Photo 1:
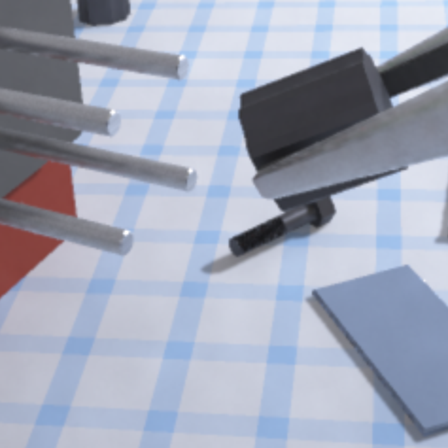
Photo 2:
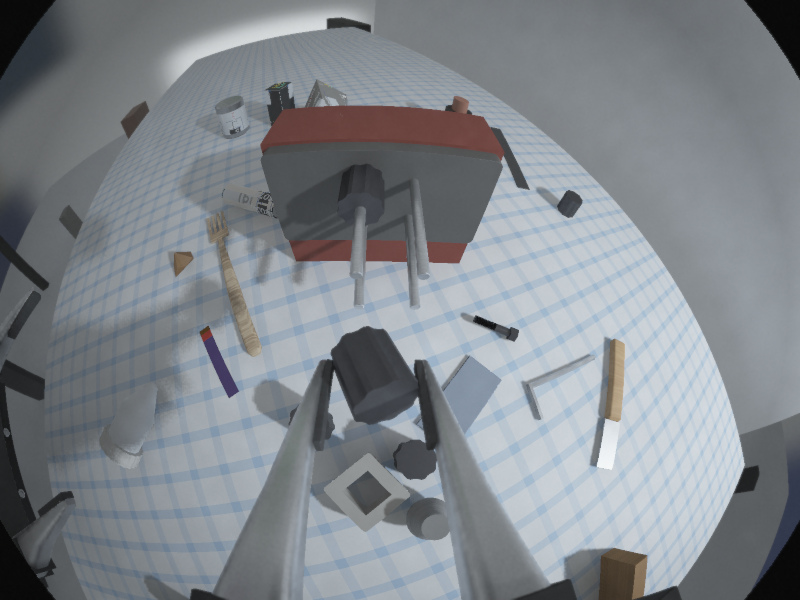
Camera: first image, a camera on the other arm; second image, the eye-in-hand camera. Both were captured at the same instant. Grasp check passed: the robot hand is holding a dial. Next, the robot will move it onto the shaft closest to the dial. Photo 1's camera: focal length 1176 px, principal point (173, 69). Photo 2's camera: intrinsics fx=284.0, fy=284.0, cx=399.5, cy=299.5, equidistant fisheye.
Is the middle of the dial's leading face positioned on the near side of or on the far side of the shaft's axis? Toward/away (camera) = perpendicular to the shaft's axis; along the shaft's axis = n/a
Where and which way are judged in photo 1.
Far side
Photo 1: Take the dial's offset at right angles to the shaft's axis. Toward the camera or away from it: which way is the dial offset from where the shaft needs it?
Away
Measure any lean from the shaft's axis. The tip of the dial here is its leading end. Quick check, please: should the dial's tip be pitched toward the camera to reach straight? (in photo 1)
No
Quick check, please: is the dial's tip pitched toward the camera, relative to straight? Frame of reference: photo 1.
Yes
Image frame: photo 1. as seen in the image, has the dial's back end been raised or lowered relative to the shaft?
it's been raised.
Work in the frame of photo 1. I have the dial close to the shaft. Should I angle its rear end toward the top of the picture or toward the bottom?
Bottom
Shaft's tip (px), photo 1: (114, 123)
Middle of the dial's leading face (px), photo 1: (263, 152)
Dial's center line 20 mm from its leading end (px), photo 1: (365, 115)
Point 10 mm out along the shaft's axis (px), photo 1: (158, 132)
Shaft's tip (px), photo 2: (356, 275)
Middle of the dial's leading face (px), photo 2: (361, 350)
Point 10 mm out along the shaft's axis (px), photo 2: (355, 297)
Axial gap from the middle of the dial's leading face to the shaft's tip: 30.6 mm
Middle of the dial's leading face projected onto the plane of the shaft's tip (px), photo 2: (362, 277)
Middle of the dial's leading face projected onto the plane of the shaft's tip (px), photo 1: (122, 124)
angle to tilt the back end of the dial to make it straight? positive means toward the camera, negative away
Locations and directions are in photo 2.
-24.7°
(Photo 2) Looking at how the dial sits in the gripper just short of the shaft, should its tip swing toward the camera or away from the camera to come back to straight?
Its tip should swing 24.7° toward the camera.
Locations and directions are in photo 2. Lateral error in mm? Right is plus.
2.8 mm
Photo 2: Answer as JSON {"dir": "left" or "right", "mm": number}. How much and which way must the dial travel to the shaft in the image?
{"dir": "left", "mm": 2.8}
